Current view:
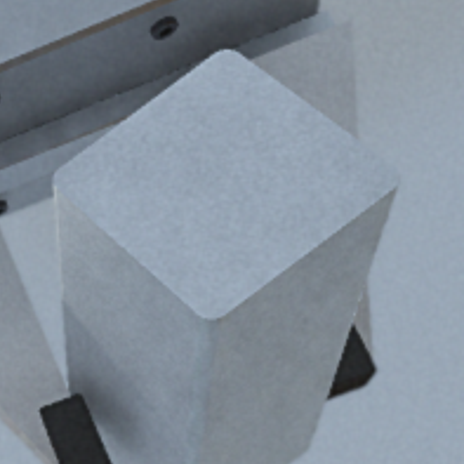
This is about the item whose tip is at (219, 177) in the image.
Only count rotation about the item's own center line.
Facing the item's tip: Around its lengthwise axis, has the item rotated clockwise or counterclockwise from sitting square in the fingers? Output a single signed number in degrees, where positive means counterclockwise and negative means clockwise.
+18

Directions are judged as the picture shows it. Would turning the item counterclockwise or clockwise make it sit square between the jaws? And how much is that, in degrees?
18 deg clockwise

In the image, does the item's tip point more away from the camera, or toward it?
toward

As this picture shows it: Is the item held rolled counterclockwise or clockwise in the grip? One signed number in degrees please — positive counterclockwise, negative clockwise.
+18
